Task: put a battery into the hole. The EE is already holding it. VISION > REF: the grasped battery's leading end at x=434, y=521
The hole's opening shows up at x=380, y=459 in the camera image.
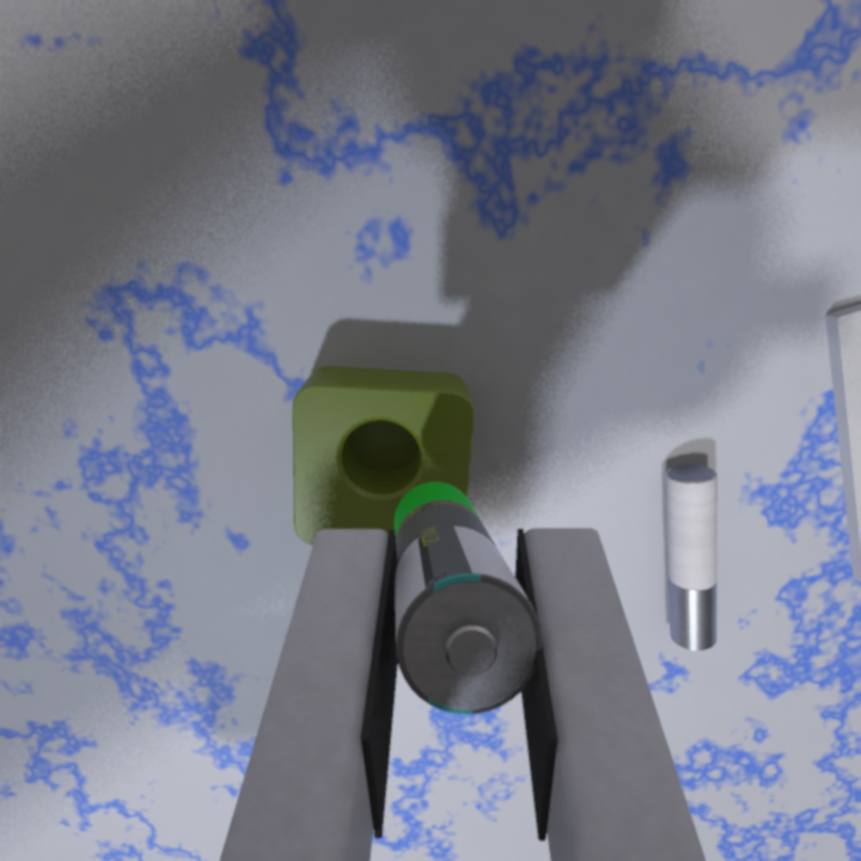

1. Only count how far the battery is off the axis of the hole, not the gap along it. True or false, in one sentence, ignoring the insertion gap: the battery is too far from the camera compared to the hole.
True, it is too far from the camera.

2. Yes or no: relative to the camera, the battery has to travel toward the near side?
Yes

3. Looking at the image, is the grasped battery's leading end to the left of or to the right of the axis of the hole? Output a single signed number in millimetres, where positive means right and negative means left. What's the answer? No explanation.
10.7

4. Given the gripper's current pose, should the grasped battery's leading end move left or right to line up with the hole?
left

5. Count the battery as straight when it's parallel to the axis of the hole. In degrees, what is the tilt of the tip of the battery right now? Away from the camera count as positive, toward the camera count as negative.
+13°

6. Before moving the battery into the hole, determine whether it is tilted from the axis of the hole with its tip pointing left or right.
left

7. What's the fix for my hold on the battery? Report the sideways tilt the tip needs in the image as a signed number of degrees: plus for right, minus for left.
2°
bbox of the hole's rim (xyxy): [340, 421, 420, 496]
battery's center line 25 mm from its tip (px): x=447, y=565
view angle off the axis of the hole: 22°
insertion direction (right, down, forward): [-0.01, -0.32, 0.95]
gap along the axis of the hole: 15.2 mm
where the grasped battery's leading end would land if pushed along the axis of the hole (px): x=433, y=486
